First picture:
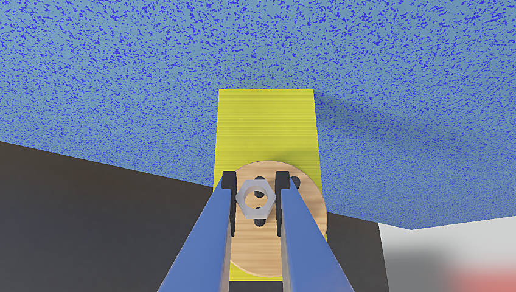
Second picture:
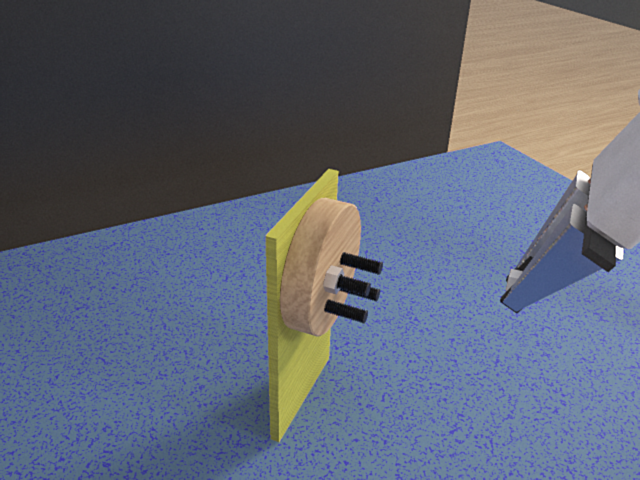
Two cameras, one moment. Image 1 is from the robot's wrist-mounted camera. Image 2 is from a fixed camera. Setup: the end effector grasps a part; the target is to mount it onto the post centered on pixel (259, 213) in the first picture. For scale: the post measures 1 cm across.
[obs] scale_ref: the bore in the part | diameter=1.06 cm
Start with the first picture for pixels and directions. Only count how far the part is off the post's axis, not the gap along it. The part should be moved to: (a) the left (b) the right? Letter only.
b
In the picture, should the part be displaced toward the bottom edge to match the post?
No
